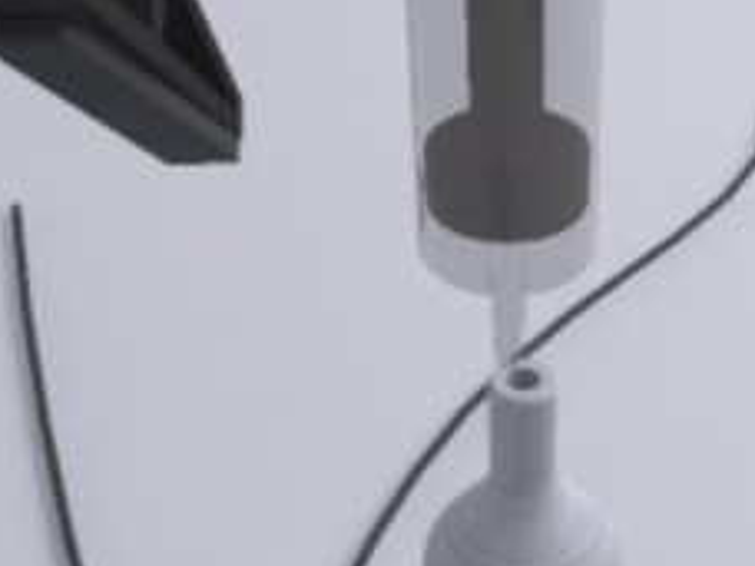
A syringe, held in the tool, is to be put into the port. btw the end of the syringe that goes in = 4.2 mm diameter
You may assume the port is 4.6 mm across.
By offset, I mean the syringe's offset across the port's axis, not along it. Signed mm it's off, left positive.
1.7 mm

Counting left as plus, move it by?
-1.7 mm

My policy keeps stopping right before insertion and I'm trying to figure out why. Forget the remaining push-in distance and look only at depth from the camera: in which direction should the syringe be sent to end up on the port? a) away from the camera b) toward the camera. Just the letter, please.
a
